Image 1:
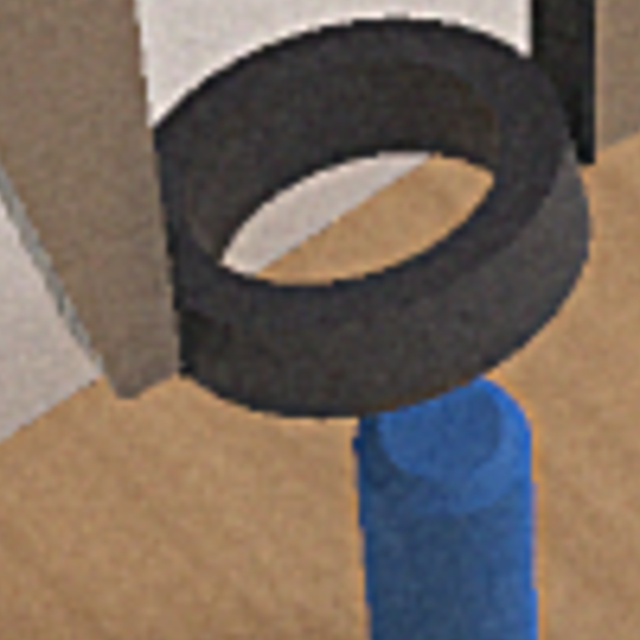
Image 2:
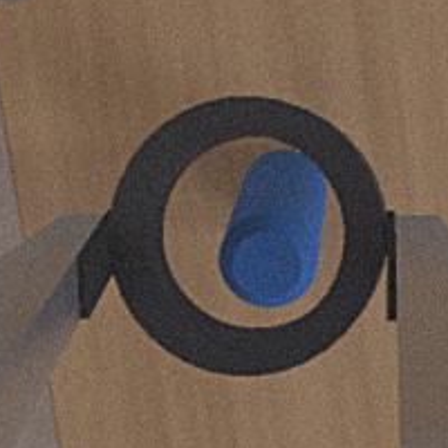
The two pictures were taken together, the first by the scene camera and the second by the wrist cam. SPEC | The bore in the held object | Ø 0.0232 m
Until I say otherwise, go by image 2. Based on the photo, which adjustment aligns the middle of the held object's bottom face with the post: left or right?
right
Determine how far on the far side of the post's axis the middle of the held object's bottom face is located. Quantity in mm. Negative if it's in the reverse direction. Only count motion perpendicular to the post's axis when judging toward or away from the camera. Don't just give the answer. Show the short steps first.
Image 2: leading end at (256, 231), post at (266, 265)
Image 1: leading end at (372, 263), post at (441, 427)
Let g be the gap along the axis, d the offset away from image 2's camera, and s the offset to the right in image 2
s ≈ -2.4 mm
In image 2 it looks -3.7 mm out along the axis: 0.34 g + 0.94 d + 0.02 s = -3.7
In image 1 it looks 12.0 mm out along the axis: 0.57 g - 0.8 d + 0.21 s = 12.0
Solving: g = 10.9 mm, d = -7.8 mm
So: -7.8
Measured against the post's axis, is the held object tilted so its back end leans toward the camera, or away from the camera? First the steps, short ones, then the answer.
Leading end at (256, 231)
10 mm back along its center line: (243, 235)
If it were straight, that would be at (248, 258)
The difference has a component of 20.4 px toward the camera
At about 8.26 px/mm, that's 20.4 / 8.26 = 2.5 mm
Its back end leans asin(2.5 / 10) = 14° that way, so its leading end points away from the camera
So: toward
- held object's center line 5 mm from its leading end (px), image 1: (355, 212)
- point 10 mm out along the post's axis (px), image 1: (436, 348)
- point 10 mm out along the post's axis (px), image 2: (260, 292)
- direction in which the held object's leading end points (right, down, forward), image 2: [0.10, 0.09, 0.99]
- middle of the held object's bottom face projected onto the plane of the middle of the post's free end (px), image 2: (263, 205)
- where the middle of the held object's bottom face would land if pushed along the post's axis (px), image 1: (378, 352)
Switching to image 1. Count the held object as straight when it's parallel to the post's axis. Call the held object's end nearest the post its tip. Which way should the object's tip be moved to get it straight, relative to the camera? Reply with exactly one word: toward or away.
away
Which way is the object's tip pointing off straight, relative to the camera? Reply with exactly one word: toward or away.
toward
